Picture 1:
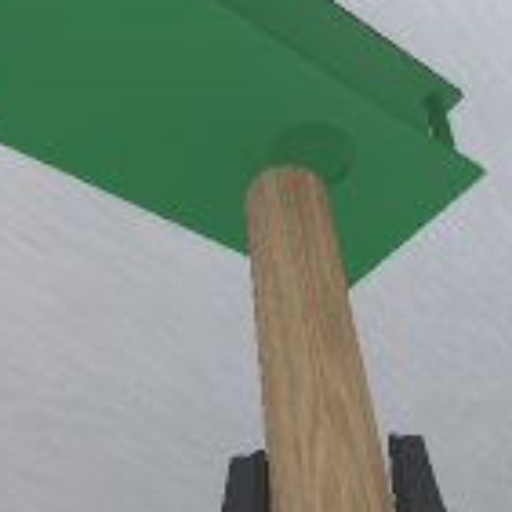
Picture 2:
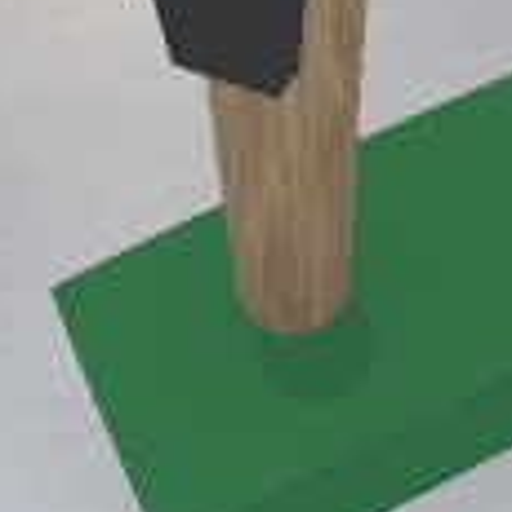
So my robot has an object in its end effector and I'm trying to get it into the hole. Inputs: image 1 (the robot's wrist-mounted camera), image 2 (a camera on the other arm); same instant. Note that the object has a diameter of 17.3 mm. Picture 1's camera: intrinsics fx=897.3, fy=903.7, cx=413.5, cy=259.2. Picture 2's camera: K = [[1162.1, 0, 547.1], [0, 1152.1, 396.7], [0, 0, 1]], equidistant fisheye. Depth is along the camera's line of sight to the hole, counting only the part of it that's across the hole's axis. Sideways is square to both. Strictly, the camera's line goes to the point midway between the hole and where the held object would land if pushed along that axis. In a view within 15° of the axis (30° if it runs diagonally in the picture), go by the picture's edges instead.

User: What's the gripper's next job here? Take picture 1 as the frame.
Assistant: Tilt the object's back end 2.8° left and 10.5° farther from the camera, pivoting on its tip. Shift the object 6.3 mm right and 5.9 mm closer to the camera. Then guide it straight in.
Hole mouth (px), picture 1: (312, 156)
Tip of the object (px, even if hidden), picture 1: (285, 195)
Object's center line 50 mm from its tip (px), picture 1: (309, 357)
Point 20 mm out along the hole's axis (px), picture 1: (318, 224)
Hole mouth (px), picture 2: (316, 346)
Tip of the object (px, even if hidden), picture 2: (293, 286)
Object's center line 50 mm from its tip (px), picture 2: (285, 111)
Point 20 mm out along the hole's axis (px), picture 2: (294, 280)
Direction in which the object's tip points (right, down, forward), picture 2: [-0.18, 0.32, 0.93]
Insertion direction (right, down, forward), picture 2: [-0.02, 0.43, 0.90]
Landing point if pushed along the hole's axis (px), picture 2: (298, 303)
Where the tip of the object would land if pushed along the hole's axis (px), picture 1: (284, 179)
